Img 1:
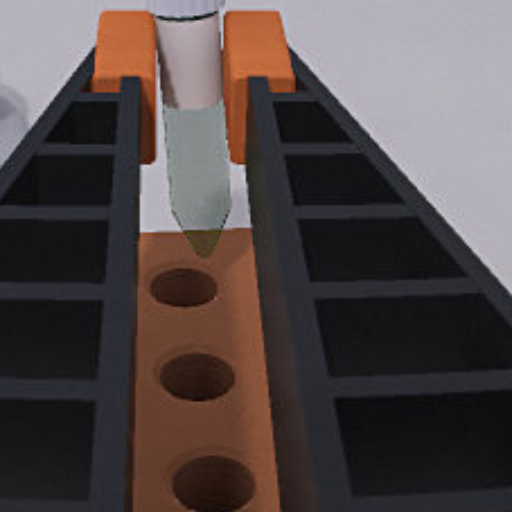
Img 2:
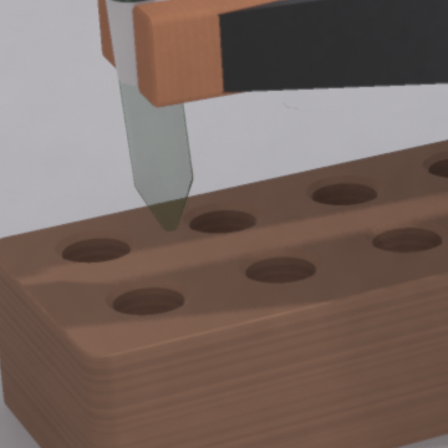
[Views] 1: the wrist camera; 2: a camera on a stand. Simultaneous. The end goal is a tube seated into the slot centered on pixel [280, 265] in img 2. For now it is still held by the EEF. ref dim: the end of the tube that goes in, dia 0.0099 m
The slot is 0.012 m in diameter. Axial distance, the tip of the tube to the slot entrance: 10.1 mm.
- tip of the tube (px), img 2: (170, 227)
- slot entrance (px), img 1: (197, 371)
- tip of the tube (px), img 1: (204, 254)
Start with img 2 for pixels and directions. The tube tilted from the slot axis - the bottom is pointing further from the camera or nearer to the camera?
further
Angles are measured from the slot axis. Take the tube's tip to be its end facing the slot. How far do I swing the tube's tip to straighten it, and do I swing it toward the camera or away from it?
6°, toward the camera
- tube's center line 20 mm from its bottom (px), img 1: (196, 146)
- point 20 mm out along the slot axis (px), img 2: (275, 155)
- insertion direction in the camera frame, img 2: [0.05, 0.90, 0.44]
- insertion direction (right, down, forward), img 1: [0.00, 0.93, 0.38]
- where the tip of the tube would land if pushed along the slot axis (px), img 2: (174, 282)
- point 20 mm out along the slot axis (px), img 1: (199, 270)
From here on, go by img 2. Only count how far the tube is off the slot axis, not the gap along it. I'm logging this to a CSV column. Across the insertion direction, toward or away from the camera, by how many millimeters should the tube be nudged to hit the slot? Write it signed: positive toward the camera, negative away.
-4
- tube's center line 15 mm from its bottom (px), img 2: (159, 147)
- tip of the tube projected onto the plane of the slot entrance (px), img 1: (203, 302)
